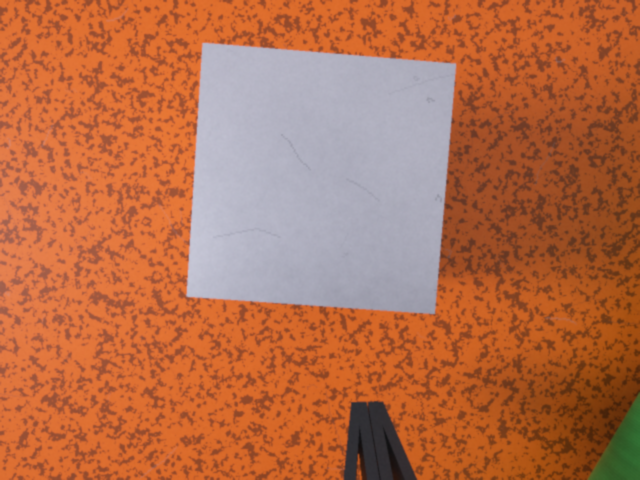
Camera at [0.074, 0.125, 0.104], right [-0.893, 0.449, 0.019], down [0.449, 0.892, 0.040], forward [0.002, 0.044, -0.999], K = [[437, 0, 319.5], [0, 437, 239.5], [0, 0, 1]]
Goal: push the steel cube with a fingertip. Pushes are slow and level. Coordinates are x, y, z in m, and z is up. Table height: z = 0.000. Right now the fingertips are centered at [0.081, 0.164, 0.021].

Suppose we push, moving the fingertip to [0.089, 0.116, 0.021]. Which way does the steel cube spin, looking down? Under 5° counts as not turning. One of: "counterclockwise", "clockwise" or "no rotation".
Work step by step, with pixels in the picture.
The push goes from [366, 413] to [221, 214].
In the picture, it goes mostly up.
The center of mass is at [318, 190].
The push's line passes left of the center of mass.
Pushing up, left of the center of mass, turns it clockwise.
Answer: clockwise

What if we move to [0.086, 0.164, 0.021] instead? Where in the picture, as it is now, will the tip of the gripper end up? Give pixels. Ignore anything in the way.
[343, 425]

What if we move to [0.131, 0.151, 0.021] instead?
[108, 474]
